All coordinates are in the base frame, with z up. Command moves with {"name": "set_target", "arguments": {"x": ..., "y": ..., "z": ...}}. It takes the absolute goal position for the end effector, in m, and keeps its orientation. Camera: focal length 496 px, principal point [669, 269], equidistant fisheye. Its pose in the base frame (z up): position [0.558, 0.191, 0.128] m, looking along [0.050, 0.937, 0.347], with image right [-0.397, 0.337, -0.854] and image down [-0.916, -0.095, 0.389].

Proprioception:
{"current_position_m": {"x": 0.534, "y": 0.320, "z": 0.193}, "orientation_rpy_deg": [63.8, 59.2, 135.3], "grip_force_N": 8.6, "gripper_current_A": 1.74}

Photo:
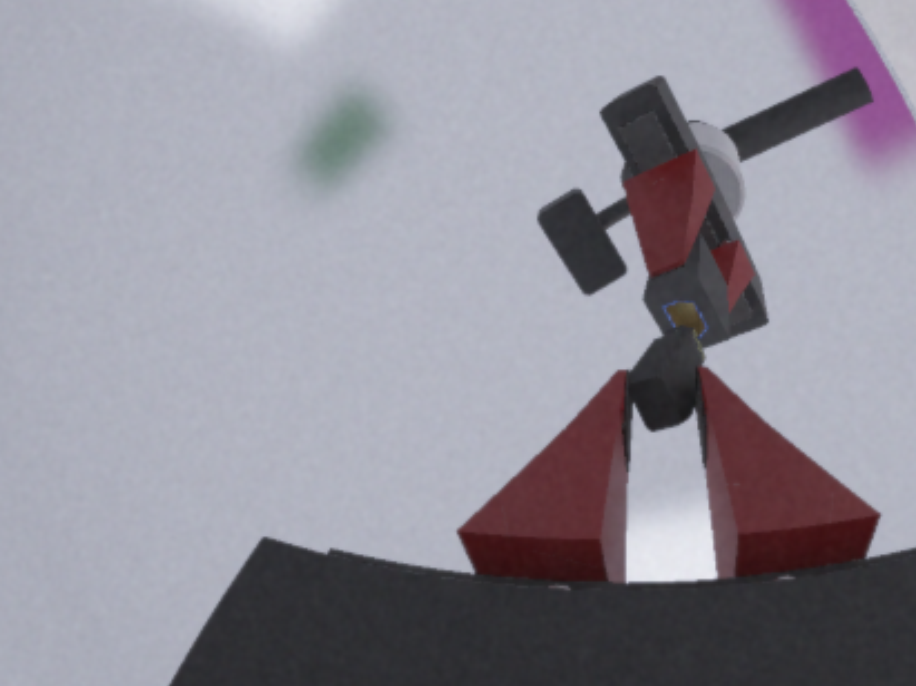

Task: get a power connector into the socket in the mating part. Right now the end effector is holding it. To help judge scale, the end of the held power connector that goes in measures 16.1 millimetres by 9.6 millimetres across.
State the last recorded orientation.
[63.8, 59.2, 135.3]
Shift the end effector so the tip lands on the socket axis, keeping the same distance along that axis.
{"name": "set_target", "arguments": {"x": 0.536, "y": 0.319, "z": 0.193}}
